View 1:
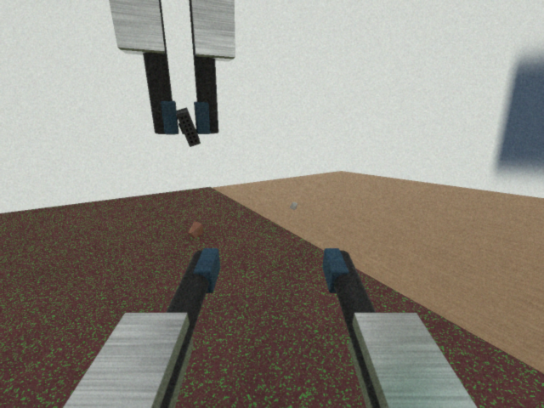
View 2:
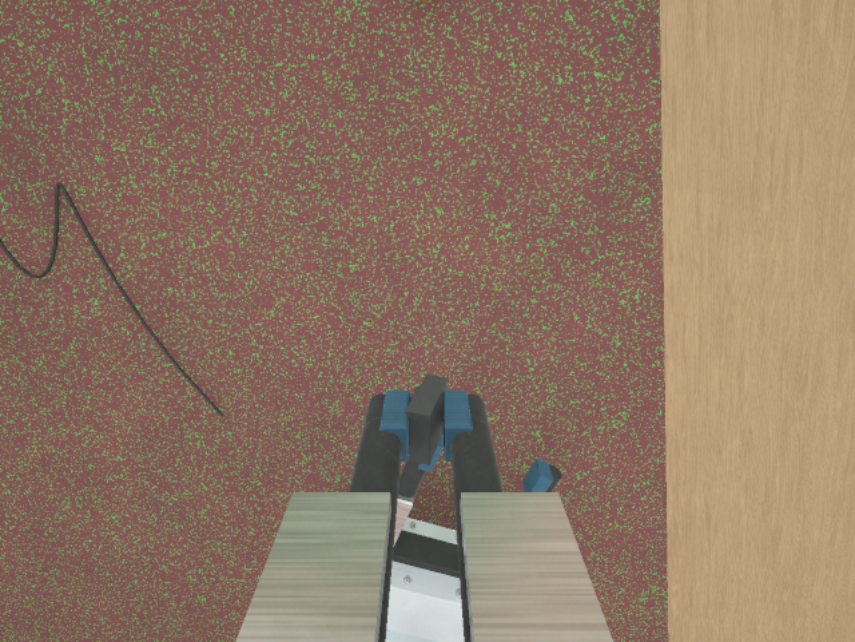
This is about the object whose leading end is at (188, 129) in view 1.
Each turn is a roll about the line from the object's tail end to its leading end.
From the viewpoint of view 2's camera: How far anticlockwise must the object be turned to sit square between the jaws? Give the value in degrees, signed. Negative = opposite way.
+18
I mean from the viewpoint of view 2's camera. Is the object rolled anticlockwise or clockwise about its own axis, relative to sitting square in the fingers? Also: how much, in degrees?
clockwise, 18°
